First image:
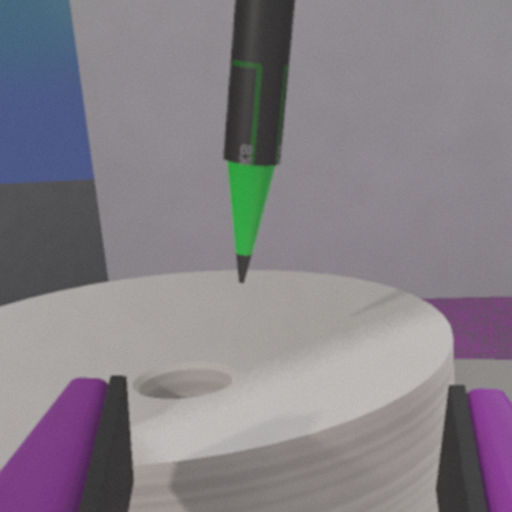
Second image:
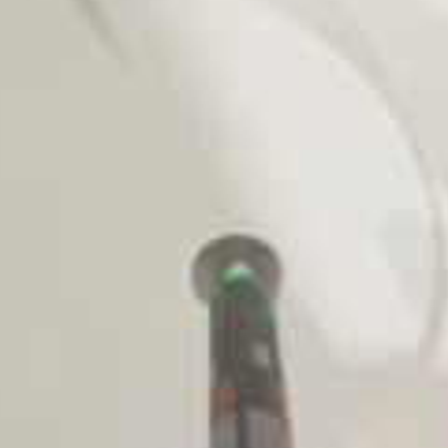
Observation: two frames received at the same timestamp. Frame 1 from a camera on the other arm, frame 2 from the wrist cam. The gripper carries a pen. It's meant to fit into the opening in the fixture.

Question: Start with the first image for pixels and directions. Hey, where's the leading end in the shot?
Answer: (241, 282)
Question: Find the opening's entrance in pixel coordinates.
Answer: (185, 379)
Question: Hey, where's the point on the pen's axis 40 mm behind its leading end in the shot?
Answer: (262, 36)
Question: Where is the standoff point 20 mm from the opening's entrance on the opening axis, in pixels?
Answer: (171, 266)
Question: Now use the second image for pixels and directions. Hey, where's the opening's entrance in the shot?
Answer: (235, 278)
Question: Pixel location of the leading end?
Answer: (238, 261)
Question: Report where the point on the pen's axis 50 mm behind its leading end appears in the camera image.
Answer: (247, 390)
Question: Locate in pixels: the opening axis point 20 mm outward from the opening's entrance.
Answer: (233, 339)
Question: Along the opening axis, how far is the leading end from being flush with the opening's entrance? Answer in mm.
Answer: 15.4 mm
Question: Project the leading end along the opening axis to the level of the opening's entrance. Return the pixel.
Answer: (239, 218)
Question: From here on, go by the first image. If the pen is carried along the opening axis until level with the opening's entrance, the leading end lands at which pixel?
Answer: (249, 368)
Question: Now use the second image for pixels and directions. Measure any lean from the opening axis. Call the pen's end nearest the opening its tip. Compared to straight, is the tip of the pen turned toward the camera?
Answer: No
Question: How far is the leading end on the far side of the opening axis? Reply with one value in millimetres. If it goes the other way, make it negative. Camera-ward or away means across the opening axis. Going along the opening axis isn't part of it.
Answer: -11.6
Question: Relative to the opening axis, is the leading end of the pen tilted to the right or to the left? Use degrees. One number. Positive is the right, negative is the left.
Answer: -2
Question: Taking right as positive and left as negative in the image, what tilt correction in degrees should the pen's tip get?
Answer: 2°
